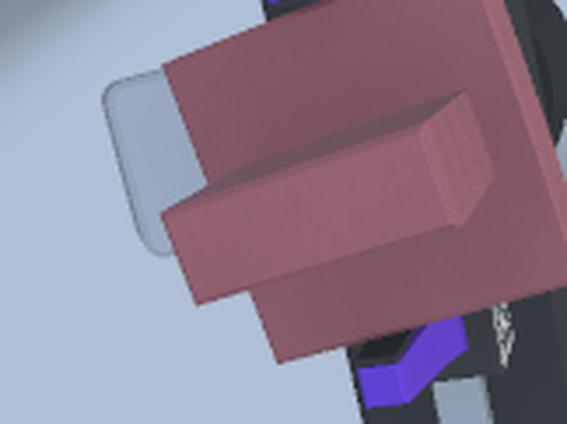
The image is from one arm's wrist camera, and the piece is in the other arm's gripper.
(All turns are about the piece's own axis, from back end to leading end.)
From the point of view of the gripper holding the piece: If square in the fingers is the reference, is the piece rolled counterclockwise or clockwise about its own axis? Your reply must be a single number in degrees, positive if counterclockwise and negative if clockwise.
-8
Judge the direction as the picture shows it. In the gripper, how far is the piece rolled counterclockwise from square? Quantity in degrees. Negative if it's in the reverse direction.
8
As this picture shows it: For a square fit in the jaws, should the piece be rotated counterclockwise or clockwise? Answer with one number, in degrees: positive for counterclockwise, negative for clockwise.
-8
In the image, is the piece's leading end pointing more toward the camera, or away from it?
Toward
